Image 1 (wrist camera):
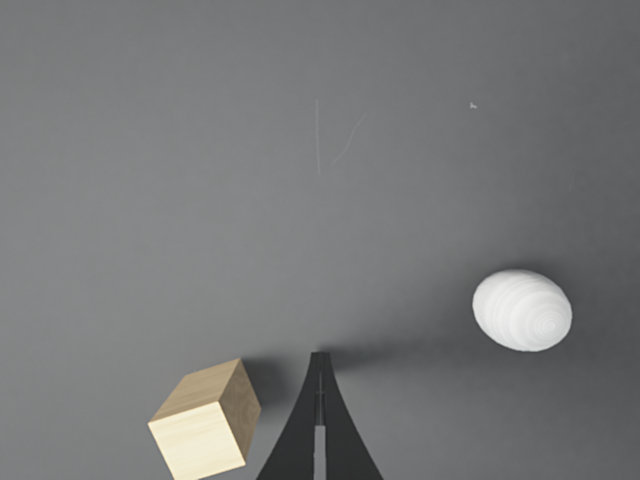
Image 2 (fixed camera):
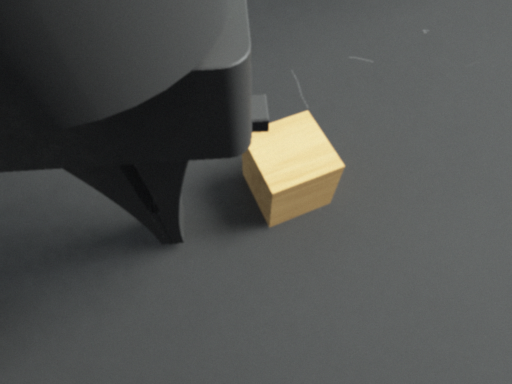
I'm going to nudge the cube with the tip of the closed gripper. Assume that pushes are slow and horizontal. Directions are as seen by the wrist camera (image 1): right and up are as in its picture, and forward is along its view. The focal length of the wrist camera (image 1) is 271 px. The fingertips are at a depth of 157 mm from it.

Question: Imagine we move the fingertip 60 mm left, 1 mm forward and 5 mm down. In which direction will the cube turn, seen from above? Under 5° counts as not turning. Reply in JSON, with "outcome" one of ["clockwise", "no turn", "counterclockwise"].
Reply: {"outcome": "counterclockwise"}

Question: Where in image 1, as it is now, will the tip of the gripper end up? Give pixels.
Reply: [216, 372]

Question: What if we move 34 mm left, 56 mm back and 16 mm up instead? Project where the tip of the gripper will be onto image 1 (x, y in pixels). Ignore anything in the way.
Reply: [228, 391]
